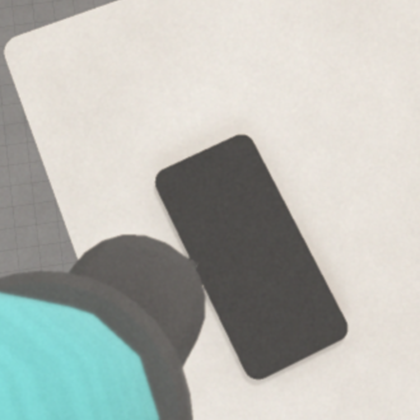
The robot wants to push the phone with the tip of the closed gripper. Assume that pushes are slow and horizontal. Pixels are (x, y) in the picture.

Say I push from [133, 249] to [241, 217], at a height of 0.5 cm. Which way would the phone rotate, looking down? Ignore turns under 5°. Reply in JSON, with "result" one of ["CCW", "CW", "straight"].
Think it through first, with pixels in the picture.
In the picture, it goes mostly right.
The center of mass is at [249, 253].
The push's line passes above the center of mass.
Pushing right, above the center of mass, turns it clockwise.
Answer: {"result": "CW"}
